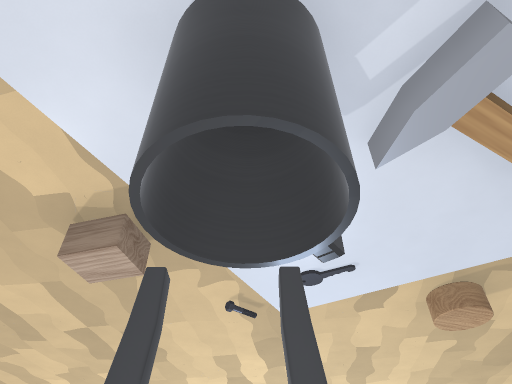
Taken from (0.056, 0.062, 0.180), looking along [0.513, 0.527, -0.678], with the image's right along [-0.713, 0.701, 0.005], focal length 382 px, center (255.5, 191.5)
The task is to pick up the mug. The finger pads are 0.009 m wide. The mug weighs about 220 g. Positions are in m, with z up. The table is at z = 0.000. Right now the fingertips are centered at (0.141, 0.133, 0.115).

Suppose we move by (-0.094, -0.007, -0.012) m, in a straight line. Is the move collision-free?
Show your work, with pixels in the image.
Path of the gripper's tip: (223, 274) to (497, 48)
Height above the table: 0.115 m to 0.103 m
Nothing is in the way.
Answer: Yes
